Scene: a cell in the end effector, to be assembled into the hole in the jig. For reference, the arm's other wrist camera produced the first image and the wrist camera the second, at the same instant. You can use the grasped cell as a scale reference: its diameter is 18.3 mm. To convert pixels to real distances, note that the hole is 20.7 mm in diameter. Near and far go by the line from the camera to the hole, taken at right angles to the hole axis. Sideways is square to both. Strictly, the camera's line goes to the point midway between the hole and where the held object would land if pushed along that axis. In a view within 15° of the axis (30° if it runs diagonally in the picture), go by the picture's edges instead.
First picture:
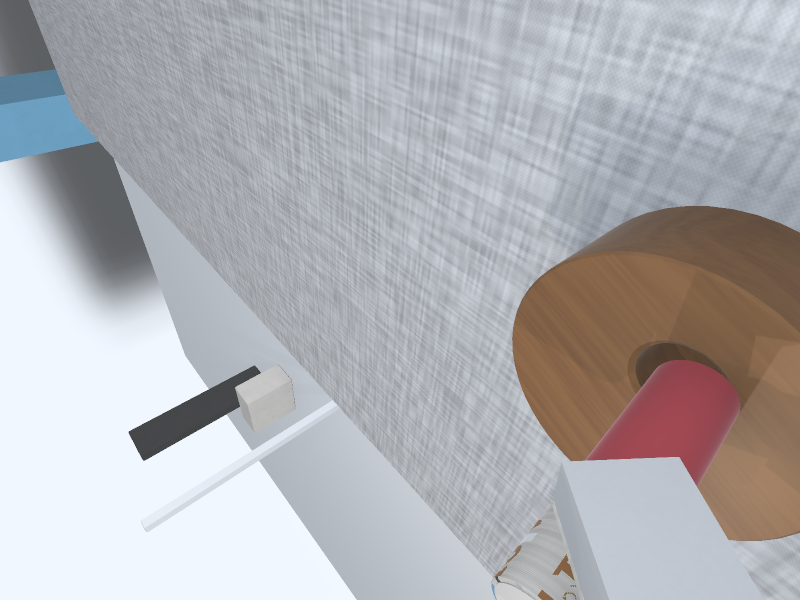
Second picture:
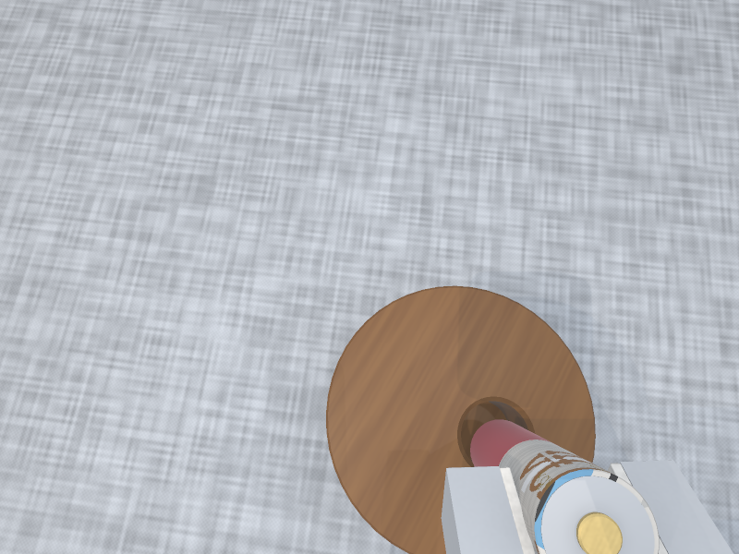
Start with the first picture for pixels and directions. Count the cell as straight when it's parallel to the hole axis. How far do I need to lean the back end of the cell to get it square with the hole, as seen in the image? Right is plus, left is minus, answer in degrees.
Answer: -4°
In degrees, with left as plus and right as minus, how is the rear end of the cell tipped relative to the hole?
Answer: -4°
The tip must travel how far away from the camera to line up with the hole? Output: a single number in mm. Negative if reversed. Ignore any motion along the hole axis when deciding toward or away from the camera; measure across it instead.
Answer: 1.7
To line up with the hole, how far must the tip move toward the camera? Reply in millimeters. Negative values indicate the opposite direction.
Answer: -1.7
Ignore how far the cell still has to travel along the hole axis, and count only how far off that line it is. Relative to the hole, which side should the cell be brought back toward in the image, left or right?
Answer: Left
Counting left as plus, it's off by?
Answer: -3.8 mm
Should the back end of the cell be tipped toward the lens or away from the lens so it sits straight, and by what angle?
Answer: Toward the lens, 2°
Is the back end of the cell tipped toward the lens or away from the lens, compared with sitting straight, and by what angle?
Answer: Away from the lens, 2°
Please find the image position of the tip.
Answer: (694, 392)
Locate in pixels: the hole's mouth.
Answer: (676, 384)
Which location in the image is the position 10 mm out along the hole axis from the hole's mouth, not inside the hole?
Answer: (656, 406)
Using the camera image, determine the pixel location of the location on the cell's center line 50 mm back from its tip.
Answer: (584, 556)
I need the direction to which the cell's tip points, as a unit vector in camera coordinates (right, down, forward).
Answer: [0.71, -0.47, 0.53]
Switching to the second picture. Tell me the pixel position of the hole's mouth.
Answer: (496, 436)
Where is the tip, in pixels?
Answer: (501, 451)
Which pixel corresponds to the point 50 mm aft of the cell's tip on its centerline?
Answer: (561, 503)
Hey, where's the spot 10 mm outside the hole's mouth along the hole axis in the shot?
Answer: (505, 440)
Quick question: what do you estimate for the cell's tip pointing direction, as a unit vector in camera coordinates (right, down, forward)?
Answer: [0.07, 0.20, 0.98]
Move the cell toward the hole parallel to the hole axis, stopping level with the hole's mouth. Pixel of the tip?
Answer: (500, 451)
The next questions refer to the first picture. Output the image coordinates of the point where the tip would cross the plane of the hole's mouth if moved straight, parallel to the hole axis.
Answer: (695, 391)
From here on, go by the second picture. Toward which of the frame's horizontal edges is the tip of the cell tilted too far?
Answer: Toward the top edge
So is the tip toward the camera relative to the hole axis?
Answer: no
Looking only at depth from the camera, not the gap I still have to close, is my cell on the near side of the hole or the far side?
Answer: It's on the far side.
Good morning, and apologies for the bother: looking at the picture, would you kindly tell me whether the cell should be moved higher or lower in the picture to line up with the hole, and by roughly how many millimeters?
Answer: Higher, by 3.3 mm
